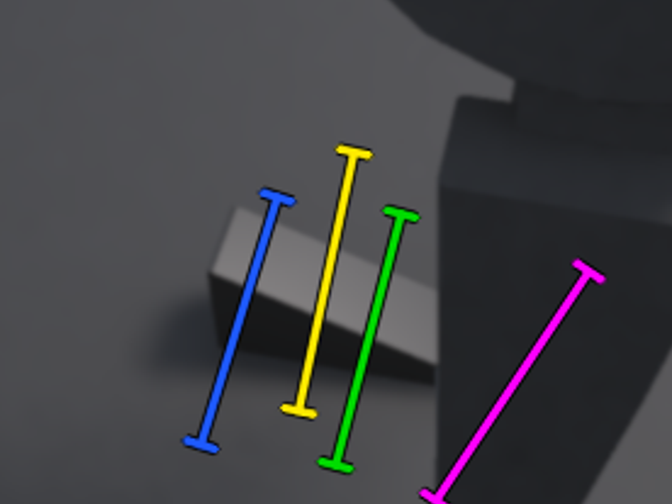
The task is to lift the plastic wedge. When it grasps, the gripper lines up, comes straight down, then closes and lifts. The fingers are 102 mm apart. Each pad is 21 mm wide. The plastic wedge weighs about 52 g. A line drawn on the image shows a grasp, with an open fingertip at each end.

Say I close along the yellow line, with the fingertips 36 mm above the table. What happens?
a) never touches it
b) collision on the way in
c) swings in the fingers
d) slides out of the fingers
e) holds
a
